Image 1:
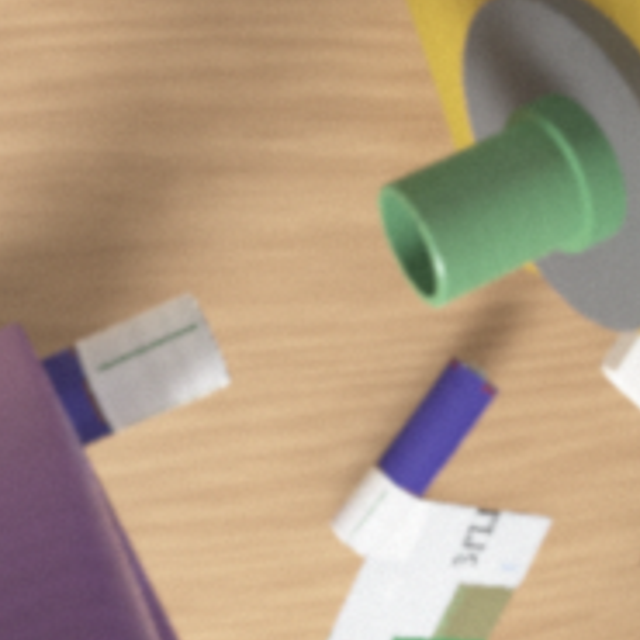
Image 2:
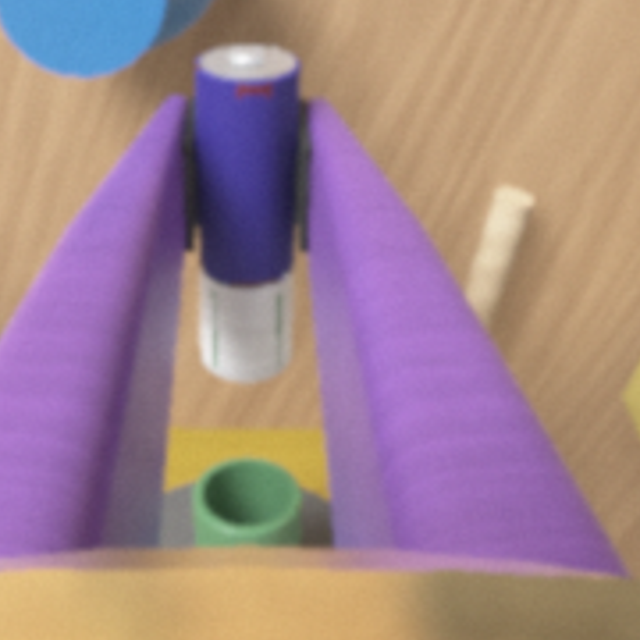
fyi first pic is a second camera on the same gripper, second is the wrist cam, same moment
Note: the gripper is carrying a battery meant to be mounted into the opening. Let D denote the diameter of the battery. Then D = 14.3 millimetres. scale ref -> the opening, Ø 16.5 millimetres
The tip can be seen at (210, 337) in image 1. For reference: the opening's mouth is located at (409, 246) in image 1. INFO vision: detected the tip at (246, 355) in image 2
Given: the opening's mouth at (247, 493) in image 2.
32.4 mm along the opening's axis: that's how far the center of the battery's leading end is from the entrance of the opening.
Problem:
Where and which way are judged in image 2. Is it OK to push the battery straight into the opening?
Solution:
Yes. It's lined up and straight, so push it straight in.
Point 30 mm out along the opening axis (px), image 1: (226, 331)
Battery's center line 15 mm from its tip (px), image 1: (115, 380)
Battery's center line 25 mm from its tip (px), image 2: (246, 222)
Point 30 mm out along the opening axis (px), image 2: (247, 368)
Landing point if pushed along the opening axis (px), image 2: (247, 491)
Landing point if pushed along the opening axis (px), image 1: (407, 246)
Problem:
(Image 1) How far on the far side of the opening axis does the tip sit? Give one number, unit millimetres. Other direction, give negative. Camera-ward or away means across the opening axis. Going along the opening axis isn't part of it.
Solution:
+0.5
